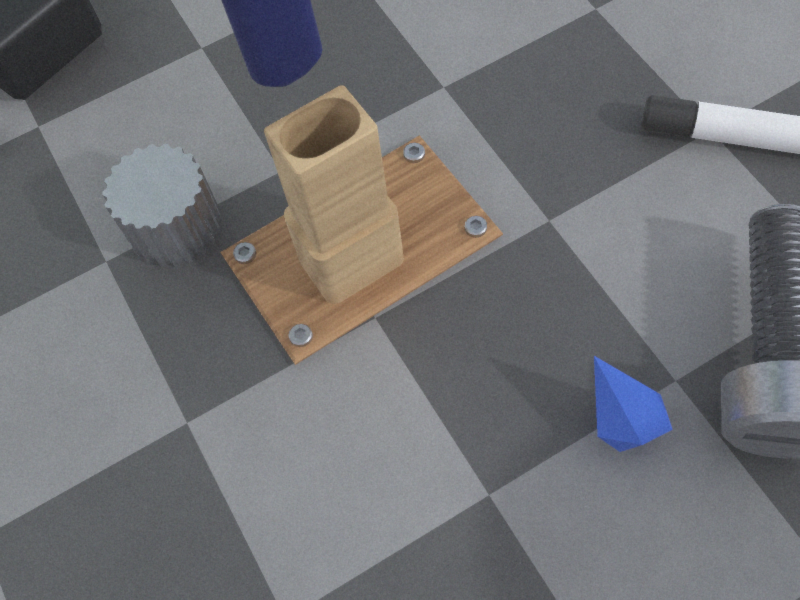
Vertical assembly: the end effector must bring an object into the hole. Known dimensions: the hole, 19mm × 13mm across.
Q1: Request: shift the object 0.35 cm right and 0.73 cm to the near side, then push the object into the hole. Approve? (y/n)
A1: No. Tilt the object's tail end 2° to the far side, pivoting on its bottom. Then make that move, and push it straight in.
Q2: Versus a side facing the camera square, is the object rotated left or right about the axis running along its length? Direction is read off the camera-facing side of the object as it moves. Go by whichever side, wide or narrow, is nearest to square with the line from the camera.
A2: Right
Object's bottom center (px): (289, 70)
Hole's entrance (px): (320, 127)
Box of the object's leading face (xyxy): [267, 54, 310, 86]
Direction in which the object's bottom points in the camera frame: [0.09, 0.40, 0.91]
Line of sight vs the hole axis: 38°
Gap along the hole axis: 1.21 cm
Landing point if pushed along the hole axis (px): (298, 106)
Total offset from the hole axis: 0.81 cm
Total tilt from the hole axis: 3°
